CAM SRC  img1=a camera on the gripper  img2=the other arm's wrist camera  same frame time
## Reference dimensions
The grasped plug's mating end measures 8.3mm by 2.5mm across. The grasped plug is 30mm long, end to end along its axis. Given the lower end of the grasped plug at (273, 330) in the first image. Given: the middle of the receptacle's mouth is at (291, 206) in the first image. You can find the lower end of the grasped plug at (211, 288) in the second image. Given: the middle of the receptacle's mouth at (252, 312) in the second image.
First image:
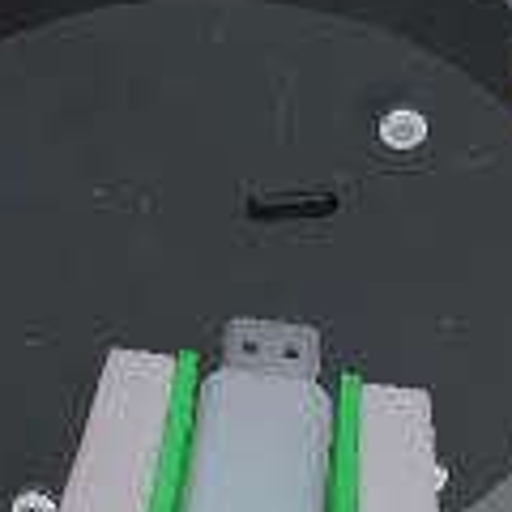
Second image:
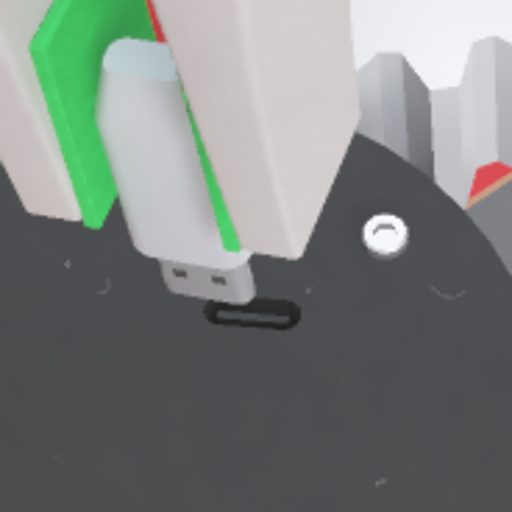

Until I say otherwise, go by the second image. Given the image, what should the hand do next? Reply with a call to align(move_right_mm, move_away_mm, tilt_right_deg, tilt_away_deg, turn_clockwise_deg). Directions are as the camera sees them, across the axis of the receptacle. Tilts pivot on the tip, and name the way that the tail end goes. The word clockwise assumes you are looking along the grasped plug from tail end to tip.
align(3.3, 3.2, 4, -5, -10)

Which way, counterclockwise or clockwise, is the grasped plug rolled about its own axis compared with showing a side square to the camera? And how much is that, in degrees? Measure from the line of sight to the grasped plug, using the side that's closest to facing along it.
33.2° clockwise
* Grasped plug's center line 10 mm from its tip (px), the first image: (261, 430)
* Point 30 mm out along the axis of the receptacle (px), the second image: (222, 116)
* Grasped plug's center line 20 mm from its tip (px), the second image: (170, 141)
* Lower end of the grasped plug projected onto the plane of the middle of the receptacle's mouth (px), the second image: (221, 349)
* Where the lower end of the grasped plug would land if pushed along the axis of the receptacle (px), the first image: (272, 241)
